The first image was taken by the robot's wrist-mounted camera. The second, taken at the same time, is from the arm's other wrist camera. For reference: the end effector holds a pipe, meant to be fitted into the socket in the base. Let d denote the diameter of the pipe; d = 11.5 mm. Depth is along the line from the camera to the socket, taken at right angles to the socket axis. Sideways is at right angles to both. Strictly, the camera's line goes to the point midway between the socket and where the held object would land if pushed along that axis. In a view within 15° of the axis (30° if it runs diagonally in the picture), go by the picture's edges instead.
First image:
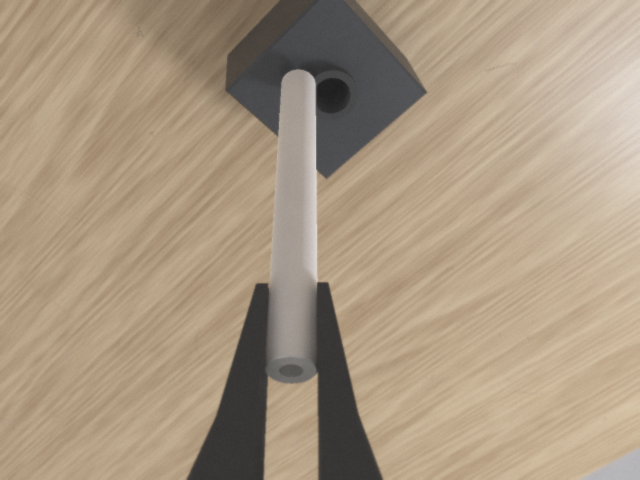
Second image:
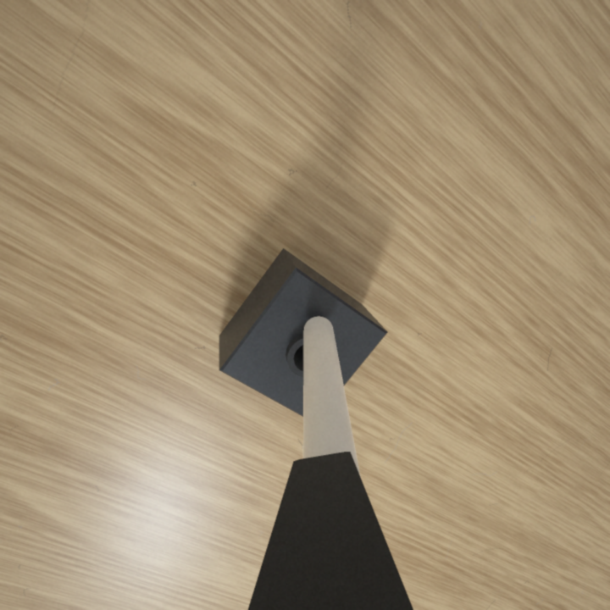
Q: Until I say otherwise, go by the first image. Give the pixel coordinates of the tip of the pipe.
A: (298, 84)
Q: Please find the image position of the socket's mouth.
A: (331, 96)
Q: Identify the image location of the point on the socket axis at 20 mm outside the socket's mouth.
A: (339, 121)
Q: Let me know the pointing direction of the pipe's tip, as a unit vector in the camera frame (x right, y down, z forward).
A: [0.00, -0.73, 0.69]
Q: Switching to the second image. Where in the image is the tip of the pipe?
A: (318, 330)
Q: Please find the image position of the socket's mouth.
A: (309, 357)
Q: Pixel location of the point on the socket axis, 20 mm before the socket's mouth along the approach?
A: (320, 382)
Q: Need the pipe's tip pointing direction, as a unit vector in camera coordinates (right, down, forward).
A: [0.00, -0.29, 0.96]
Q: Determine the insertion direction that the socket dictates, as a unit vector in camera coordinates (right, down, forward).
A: [-0.19, -0.34, 0.92]
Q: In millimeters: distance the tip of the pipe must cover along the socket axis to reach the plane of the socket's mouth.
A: 1 mm
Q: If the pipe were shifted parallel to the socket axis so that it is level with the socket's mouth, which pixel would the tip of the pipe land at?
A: (317, 329)
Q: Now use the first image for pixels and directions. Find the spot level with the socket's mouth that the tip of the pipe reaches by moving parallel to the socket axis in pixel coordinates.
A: (298, 83)
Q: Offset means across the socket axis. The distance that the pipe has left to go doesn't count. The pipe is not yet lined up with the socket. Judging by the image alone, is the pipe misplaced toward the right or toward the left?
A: Toward the left
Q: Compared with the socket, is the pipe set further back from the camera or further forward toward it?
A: Further forward
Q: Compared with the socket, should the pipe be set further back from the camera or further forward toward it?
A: Further back
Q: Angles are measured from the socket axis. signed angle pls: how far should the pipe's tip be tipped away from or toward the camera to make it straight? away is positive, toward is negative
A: +8.8°
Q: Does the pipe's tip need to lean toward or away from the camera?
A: It needs to lean away from the camera.
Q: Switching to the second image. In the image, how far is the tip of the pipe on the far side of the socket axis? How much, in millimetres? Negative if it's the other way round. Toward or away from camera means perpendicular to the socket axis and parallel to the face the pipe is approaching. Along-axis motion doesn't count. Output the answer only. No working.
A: -10
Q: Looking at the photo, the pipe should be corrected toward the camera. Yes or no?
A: No
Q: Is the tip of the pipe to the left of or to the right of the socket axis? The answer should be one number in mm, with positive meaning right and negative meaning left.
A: 8
